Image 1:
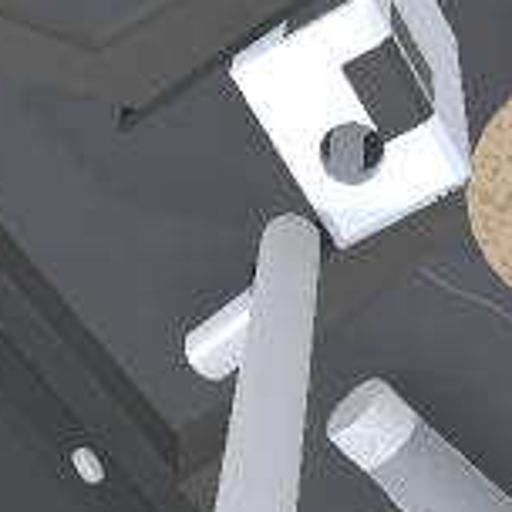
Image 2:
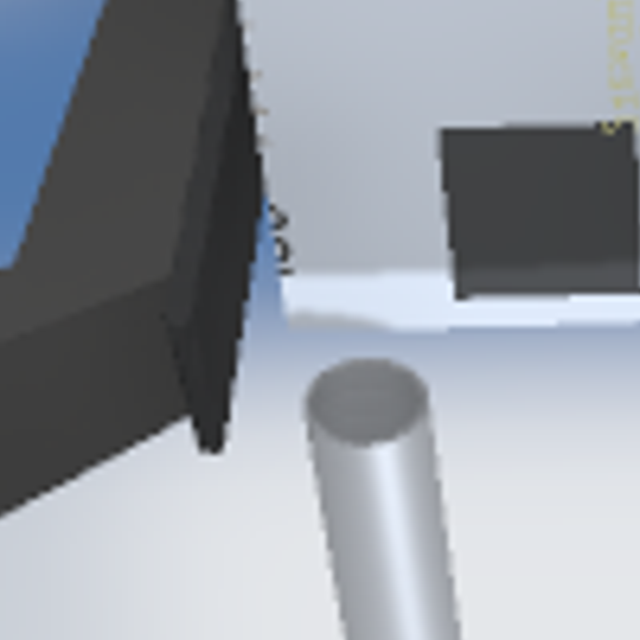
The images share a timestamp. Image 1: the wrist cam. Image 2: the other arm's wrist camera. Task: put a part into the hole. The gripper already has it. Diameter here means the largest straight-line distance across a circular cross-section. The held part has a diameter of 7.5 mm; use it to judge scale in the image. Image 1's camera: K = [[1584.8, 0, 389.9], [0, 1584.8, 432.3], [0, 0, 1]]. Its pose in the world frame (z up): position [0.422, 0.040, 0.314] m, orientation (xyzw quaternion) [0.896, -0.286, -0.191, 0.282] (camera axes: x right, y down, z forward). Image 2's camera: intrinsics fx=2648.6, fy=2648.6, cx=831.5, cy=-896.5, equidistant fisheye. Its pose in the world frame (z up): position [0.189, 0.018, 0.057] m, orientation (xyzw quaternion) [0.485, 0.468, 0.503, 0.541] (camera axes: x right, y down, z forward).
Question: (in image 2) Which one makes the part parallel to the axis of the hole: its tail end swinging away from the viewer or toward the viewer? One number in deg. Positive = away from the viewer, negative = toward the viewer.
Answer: 0
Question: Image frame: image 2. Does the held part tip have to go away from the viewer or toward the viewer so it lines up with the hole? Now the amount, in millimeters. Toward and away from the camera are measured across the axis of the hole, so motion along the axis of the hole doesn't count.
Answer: 11.9 mm away
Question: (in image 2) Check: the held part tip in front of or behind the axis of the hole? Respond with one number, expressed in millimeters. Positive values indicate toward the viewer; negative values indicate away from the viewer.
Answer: 11.9
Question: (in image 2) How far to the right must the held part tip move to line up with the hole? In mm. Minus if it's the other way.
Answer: 7.7
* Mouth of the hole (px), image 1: [352, 153]
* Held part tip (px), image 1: [291, 241]
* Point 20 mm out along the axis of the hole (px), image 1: [348, 216]
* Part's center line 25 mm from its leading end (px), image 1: [279, 329]
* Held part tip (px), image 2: [366, 401]
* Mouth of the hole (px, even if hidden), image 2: [475, 255]
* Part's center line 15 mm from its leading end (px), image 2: [390, 559]
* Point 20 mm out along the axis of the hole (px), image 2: [497, 463]
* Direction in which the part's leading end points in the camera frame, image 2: [0.01, -0.95, -0.32]
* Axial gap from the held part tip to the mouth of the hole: 0.2 mm
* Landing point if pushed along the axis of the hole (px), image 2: [365, 399]
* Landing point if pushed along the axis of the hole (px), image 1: [291, 241]
